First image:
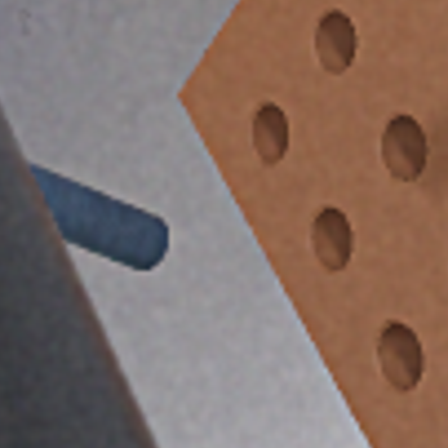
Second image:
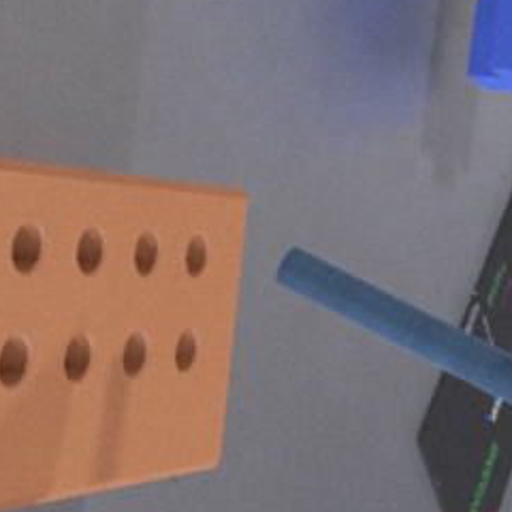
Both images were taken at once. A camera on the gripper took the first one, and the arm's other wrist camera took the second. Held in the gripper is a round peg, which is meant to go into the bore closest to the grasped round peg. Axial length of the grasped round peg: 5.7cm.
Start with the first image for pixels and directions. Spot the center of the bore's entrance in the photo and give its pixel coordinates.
[328, 239]
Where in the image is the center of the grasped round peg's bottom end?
[146, 242]
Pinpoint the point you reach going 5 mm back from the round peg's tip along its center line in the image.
[103, 225]
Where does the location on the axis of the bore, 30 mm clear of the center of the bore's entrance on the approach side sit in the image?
[15, 243]
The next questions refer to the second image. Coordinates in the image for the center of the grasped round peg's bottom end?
[287, 265]
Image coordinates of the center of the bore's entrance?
[148, 253]
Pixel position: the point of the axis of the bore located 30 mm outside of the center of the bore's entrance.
[385, 274]
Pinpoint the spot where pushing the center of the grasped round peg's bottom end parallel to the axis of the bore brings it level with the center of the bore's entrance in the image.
[148, 252]
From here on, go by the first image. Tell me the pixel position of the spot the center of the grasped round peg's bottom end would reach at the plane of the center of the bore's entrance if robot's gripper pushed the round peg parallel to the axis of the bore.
[328, 239]
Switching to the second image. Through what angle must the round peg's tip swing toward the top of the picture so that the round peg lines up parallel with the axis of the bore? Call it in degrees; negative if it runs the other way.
-21
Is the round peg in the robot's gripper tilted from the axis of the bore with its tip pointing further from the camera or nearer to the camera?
nearer
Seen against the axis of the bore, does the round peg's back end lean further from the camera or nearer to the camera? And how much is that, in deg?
6° further
